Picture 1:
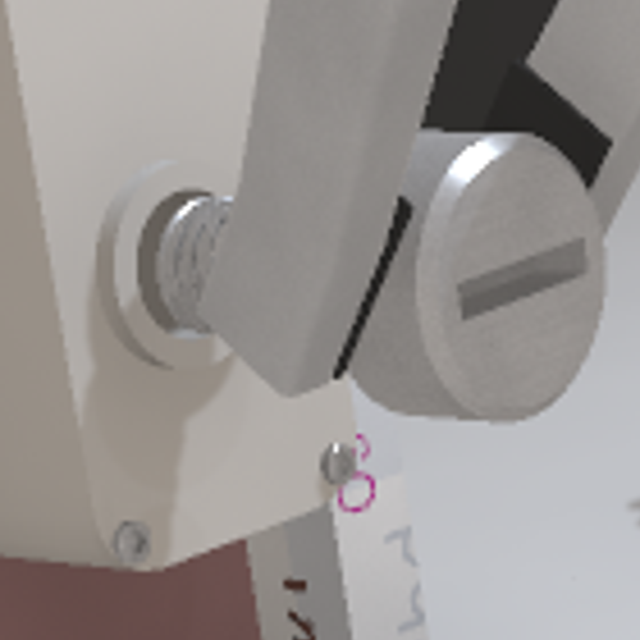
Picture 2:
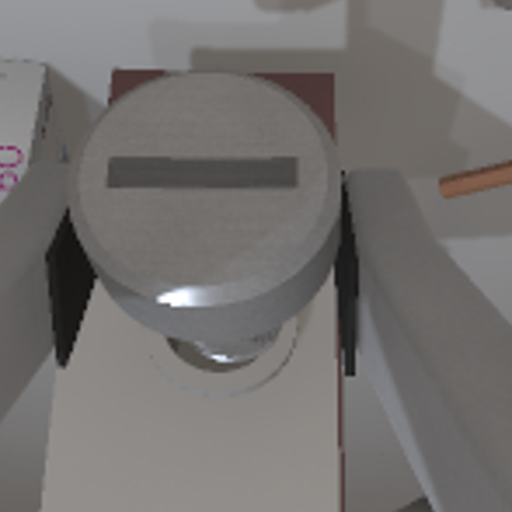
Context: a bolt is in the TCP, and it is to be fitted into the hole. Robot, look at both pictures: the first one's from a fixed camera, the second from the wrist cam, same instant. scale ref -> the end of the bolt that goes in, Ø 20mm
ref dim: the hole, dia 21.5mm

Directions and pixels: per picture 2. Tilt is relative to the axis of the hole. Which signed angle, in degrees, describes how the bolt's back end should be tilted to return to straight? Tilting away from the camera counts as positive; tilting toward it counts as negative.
-2°
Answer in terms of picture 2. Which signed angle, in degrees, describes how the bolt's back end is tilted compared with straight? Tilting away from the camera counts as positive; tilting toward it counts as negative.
+2°
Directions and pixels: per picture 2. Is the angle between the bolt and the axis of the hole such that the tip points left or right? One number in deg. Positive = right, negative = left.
2
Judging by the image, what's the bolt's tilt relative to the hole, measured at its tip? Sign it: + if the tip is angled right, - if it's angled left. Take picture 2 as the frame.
2°
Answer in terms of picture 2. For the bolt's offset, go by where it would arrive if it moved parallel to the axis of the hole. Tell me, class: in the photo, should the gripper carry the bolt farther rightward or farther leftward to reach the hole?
It should carry it farther leftward.
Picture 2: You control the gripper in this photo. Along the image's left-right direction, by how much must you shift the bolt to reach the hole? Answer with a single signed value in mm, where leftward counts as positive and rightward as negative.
+2.7 mm
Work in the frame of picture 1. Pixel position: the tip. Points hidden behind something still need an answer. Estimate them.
(203, 265)
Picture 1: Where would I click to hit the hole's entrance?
(192, 264)
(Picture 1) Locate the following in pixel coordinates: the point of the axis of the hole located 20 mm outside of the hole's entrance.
(290, 266)
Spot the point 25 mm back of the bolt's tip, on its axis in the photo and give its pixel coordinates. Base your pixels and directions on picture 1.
(333, 270)
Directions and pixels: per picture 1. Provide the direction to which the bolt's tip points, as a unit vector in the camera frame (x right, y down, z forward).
[-0.73, -0.08, 0.68]
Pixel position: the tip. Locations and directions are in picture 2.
(232, 316)
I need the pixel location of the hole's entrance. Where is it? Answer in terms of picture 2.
(218, 321)
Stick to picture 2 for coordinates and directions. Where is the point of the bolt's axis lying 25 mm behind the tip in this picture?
(221, 267)
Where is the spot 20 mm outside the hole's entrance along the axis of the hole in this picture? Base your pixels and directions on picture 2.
(213, 287)
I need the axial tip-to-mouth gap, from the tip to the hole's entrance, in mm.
5.5
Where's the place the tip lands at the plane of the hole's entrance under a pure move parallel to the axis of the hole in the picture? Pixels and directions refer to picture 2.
(233, 324)
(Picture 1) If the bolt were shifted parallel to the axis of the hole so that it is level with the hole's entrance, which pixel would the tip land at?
(176, 264)
